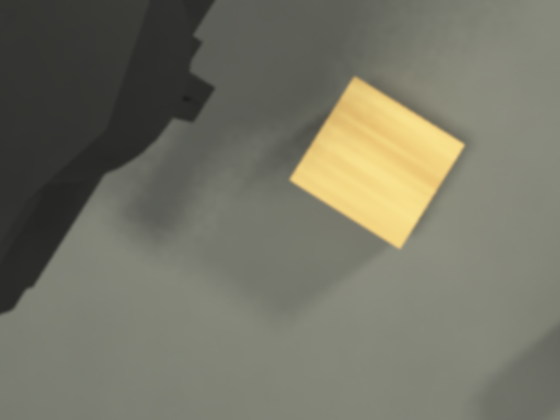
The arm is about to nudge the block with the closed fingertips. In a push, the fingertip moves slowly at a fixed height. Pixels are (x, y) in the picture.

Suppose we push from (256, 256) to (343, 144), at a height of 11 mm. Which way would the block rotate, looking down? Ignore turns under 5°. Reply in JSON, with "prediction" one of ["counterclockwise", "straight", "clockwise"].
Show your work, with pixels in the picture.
In the picture, it goes mostly up.
The center of mass is at (379, 162).
The push's line passes left of the center of mass.
Pushing up, left of the center of mass, turns it clockwise.
Answer: {"prediction": "clockwise"}
